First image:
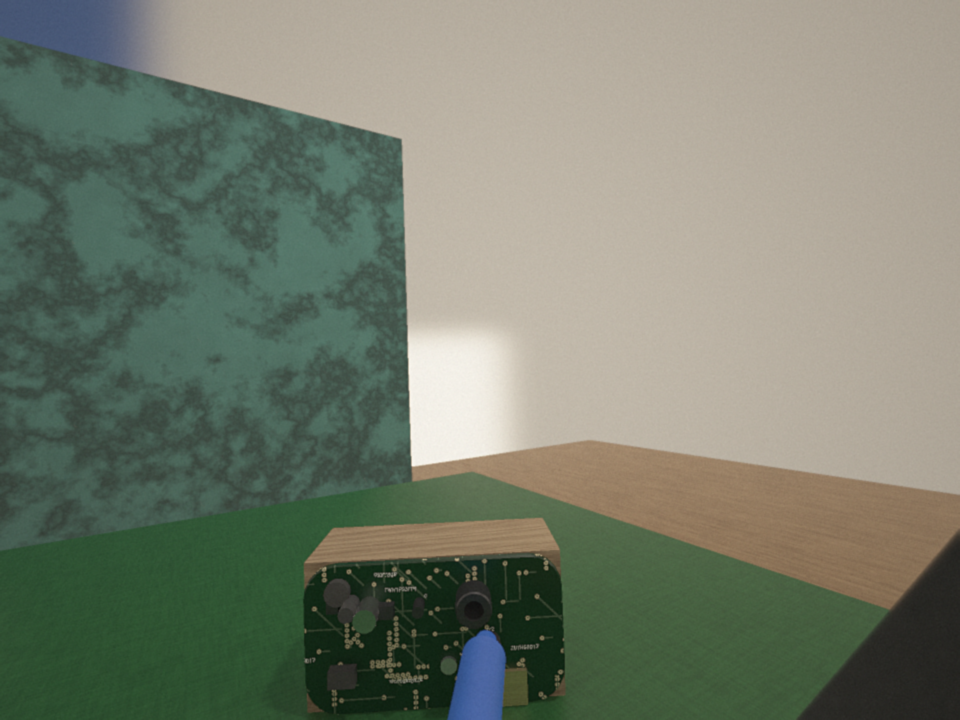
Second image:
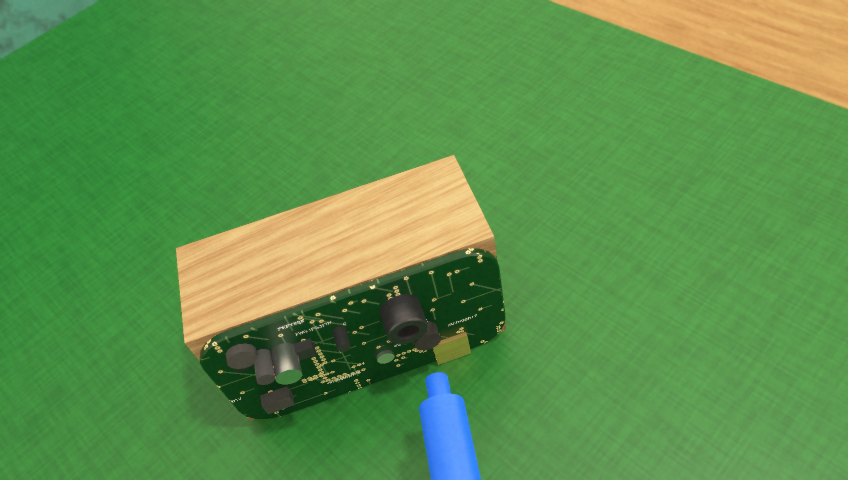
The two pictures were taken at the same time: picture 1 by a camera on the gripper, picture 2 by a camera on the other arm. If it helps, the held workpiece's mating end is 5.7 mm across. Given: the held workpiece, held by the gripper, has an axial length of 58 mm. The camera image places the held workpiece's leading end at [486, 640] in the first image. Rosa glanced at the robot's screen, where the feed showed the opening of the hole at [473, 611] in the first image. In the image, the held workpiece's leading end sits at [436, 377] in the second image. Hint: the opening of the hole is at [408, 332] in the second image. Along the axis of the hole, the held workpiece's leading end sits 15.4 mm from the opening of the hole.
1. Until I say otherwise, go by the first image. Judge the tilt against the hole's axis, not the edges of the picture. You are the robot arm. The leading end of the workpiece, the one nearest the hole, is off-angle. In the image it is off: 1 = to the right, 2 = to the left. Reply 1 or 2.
1
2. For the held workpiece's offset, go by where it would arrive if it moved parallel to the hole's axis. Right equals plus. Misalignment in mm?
3.0 mm
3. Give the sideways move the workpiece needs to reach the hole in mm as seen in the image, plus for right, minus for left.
-3.0 mm
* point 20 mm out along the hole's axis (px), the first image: [475, 651]
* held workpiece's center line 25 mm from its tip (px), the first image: [476, 708]
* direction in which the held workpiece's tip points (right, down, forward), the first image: [0.09, 0.03, 1.00]
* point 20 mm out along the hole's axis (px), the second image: [430, 397]
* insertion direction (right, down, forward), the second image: [-0.29, -0.72, 0.63]
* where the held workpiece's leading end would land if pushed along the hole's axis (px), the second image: [418, 328]
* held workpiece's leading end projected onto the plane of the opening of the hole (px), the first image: [483, 610]
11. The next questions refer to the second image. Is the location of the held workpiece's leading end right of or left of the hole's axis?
right
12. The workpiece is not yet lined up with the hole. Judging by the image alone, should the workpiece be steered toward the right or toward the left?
Toward the left
